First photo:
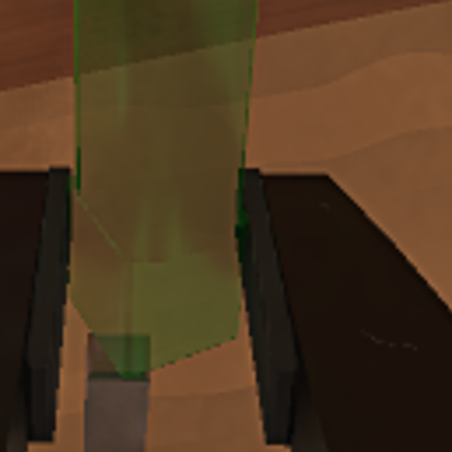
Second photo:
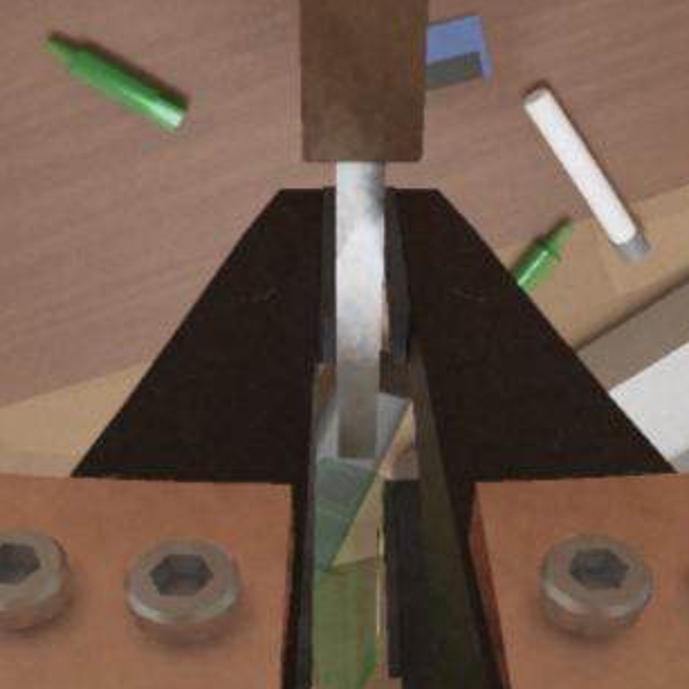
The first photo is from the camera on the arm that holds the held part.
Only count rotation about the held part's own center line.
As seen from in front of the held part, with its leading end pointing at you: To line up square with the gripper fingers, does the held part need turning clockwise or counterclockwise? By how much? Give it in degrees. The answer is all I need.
27.6° counterclockwise
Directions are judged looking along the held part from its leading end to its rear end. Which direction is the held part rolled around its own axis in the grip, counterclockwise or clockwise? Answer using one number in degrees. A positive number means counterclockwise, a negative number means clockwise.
-27.6
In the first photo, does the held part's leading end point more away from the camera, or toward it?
away
